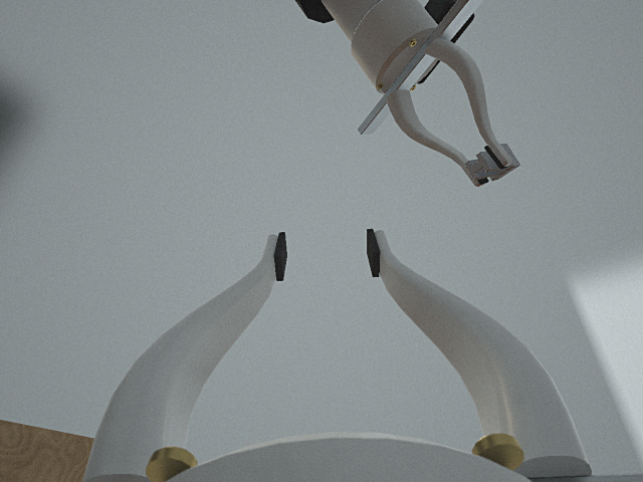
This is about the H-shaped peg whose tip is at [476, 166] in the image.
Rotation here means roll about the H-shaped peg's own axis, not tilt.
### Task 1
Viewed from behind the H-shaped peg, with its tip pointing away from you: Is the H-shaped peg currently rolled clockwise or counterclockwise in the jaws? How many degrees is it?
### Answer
Counterclockwise, 4°
